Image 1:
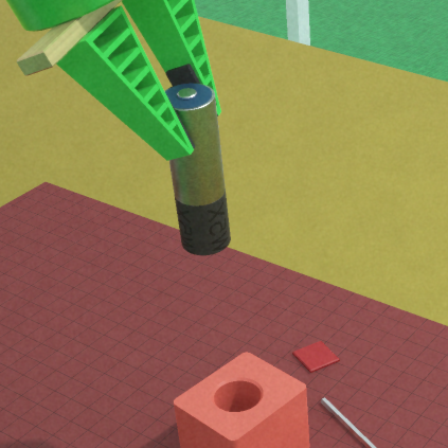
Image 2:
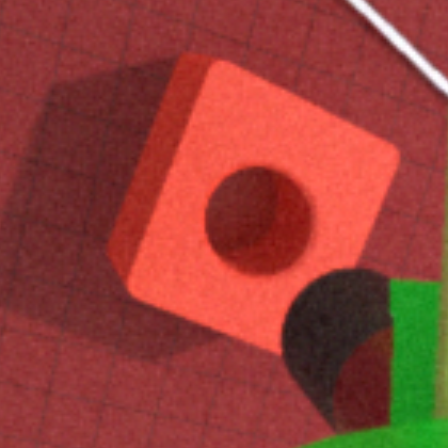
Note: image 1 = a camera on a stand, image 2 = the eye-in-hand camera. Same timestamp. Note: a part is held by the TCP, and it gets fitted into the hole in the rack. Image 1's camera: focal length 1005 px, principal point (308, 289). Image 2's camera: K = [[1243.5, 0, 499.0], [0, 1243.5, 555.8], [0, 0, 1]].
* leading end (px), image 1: (206, 240)
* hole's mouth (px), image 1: (237, 394)
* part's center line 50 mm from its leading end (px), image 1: (193, 140)
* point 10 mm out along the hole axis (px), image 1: (235, 378)
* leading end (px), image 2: (348, 335)
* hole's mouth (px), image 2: (260, 223)
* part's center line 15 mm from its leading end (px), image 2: (381, 370)
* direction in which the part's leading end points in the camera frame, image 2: [-0.40, -0.46, 0.79]
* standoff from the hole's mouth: 87 mm
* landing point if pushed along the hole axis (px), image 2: (234, 236)
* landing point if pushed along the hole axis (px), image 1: (224, 395)
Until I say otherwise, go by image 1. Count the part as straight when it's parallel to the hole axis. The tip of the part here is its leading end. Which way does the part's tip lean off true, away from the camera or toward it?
Away
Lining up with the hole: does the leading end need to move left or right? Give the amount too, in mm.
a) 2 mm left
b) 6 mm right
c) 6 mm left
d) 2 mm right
b
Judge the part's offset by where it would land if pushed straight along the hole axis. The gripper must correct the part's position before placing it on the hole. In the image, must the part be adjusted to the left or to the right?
To the right
